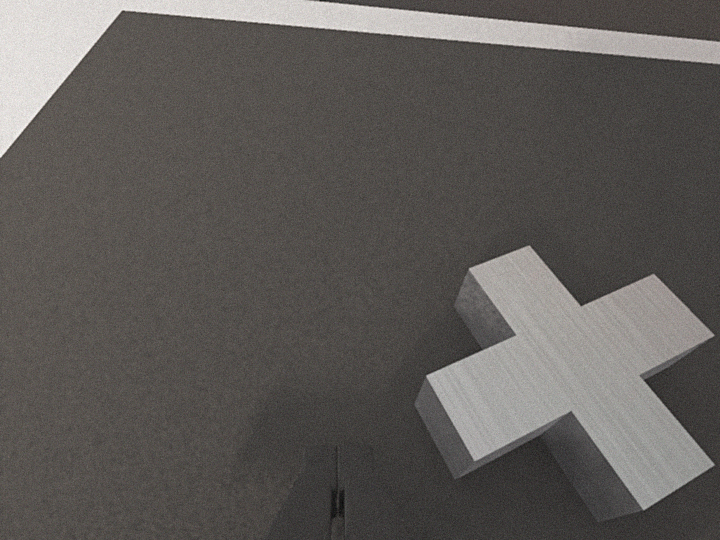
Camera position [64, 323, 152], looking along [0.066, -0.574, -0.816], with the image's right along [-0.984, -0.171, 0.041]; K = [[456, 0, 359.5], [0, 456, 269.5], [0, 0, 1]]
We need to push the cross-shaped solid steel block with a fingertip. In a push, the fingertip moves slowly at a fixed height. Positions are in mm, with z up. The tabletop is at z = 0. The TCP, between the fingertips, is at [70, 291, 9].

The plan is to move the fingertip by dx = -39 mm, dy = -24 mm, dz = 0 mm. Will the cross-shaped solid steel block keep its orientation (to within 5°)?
Yes.

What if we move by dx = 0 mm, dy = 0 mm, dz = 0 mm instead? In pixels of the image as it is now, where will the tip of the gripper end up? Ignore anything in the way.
[339, 459]
